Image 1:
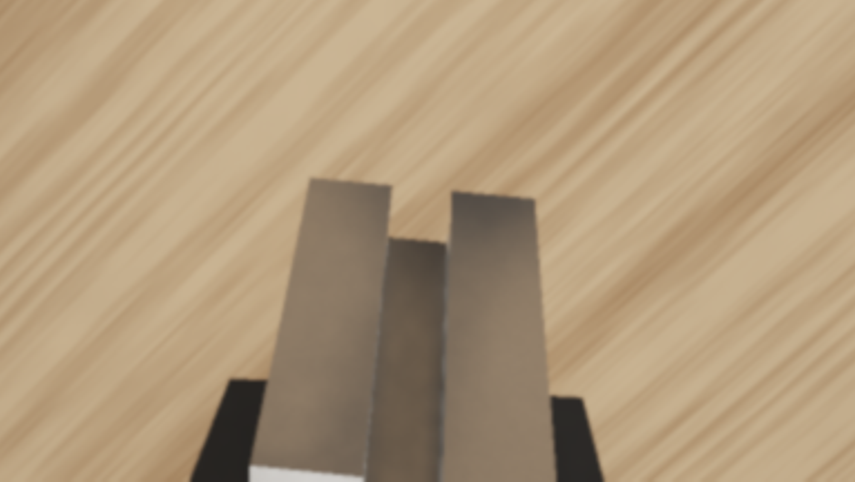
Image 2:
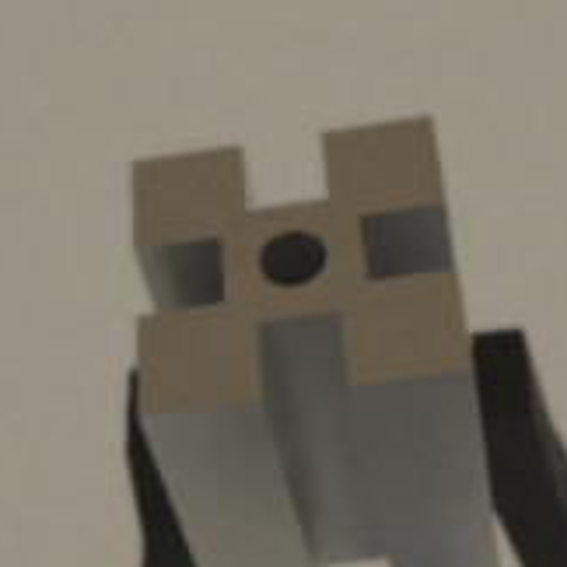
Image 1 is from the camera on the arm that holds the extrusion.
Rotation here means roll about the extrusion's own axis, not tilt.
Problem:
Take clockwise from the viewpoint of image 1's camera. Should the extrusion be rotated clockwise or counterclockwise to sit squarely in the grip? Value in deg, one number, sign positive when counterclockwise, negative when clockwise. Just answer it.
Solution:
+3.2
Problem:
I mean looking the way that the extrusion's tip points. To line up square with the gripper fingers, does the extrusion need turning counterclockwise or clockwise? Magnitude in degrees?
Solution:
Counterclockwise, 3.2°
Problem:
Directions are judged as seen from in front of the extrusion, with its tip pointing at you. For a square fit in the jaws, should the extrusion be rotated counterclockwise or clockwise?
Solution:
Clockwise
